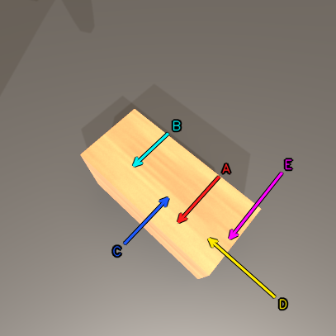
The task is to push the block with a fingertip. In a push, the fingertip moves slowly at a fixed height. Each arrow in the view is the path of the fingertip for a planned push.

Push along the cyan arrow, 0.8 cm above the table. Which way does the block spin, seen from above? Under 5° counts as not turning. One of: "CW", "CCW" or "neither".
CCW
